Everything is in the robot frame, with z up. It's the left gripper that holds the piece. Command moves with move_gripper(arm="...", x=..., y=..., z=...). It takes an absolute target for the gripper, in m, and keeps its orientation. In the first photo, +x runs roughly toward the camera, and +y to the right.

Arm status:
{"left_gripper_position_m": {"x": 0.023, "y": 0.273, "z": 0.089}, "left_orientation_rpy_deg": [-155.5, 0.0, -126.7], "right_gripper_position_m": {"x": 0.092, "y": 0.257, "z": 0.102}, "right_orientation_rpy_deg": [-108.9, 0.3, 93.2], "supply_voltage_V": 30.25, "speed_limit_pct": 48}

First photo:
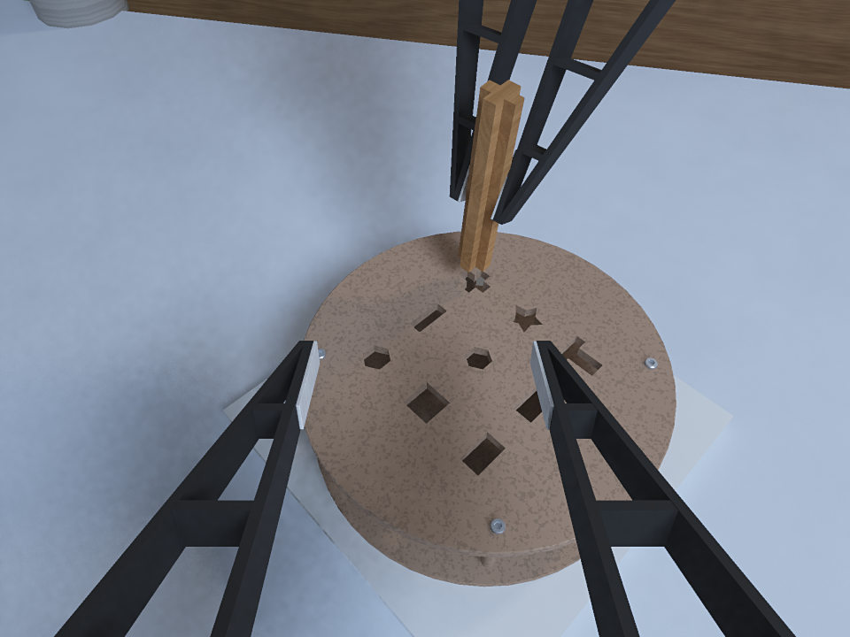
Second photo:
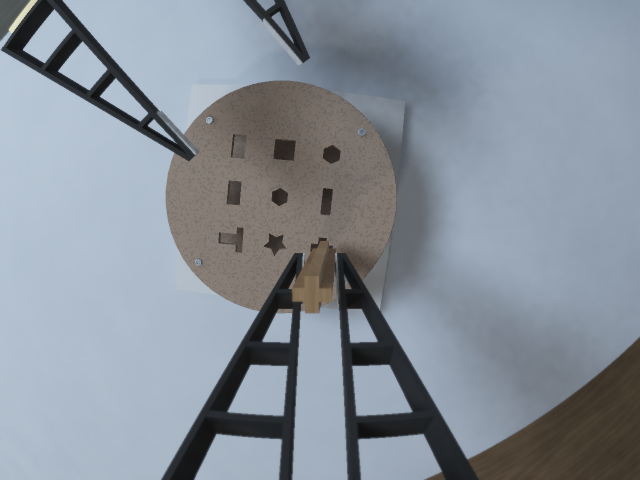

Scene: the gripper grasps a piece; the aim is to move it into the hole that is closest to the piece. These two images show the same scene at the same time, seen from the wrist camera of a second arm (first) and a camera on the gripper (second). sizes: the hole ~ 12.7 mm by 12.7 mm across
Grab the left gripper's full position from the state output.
{"x": 0.023, "y": 0.273, "z": 0.089}
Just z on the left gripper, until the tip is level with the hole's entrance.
move_gripper(arm="left", x=0.023, y=0.273, z=0.078)
